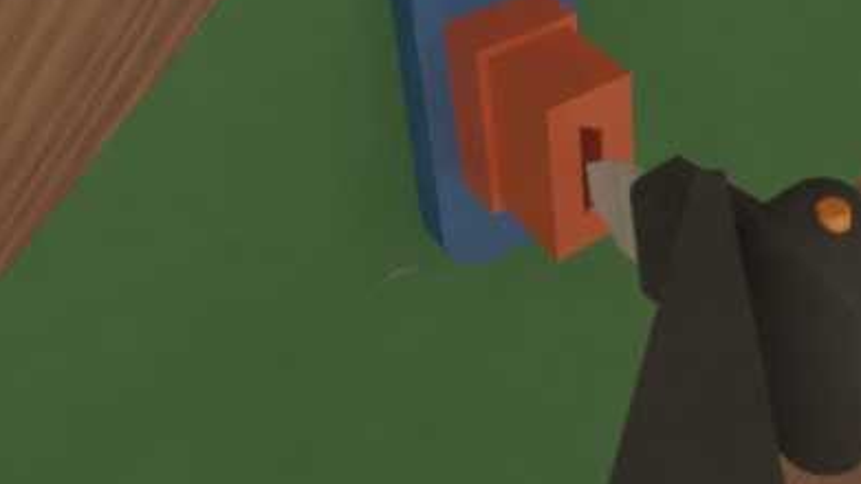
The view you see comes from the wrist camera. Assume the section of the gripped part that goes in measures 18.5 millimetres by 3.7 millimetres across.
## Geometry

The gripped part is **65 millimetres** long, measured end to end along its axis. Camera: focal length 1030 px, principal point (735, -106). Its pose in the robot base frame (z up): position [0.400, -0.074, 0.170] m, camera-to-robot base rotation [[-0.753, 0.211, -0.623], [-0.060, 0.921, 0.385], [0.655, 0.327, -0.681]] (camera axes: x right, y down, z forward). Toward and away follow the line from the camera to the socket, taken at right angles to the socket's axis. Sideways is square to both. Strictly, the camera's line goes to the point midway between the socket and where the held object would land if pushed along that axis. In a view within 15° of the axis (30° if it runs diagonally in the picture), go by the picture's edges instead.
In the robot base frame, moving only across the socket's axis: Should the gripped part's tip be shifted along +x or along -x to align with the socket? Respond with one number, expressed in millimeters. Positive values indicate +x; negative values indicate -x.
-2.1
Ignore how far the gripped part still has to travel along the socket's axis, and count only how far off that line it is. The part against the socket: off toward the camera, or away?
toward the camera
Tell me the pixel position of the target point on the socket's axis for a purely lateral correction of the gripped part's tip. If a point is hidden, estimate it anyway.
(602, 175)
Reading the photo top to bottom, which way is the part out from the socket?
Toward the bottom
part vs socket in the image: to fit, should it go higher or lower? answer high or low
high
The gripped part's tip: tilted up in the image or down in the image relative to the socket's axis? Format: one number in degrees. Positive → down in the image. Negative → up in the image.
+6.8
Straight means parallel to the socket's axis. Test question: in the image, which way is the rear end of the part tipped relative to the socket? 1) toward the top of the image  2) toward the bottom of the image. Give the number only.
1
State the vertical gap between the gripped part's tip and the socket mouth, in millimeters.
2.6 mm
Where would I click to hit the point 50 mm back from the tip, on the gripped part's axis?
(800, 313)
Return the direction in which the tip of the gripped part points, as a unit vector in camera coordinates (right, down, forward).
[-0.69, -0.18, 0.70]
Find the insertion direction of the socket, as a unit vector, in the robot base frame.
[0.00, 0.00, -1.00]
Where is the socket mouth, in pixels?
(593, 168)
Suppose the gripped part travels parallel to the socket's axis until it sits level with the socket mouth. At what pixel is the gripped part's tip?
(584, 172)
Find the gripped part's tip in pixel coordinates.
(592, 180)
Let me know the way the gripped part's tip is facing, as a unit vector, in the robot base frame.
[0.05, 0.14, -0.99]
